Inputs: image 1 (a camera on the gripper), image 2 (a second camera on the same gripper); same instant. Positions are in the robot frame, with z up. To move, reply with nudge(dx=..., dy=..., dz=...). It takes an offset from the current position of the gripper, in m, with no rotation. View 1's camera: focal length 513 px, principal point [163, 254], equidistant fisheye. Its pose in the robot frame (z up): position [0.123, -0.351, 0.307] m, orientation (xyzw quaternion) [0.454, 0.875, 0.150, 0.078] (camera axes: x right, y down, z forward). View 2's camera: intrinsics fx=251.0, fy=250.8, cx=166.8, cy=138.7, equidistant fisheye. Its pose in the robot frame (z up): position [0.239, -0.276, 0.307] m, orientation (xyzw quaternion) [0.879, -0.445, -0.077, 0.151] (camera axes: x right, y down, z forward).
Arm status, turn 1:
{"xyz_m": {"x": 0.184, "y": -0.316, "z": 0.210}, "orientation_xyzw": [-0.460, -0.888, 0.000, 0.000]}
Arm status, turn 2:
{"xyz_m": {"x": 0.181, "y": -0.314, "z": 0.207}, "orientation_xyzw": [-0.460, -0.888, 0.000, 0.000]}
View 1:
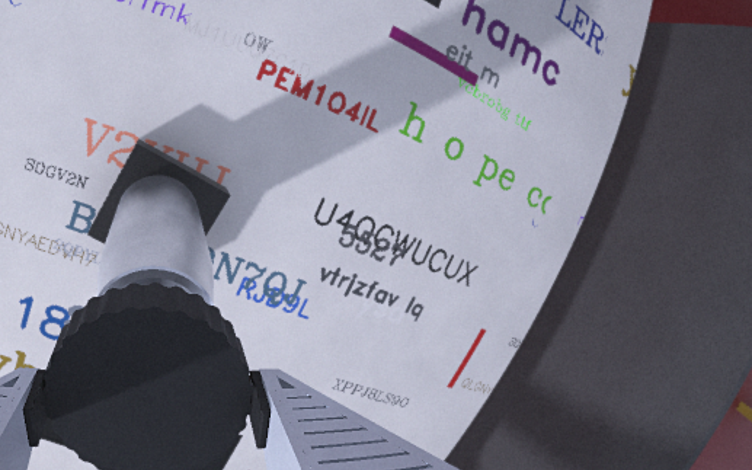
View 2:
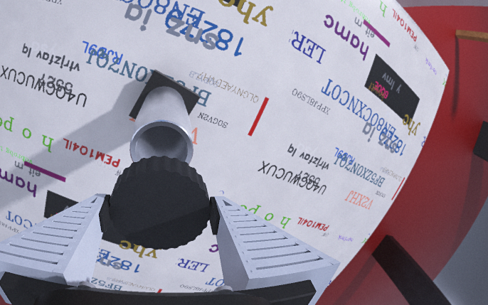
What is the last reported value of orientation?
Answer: [-0.460, -0.888, 0.000, 0.000]
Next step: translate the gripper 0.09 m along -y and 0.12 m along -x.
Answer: nudge(dx=-0.120, dy=-0.090, dz=0.000)
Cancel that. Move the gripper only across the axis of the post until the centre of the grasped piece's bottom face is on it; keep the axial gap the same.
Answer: nudge(dx=0.007, dy=0.005, dz=0.000)
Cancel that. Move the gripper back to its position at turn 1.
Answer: nudge(dx=0.003, dy=-0.002, dz=0.003)
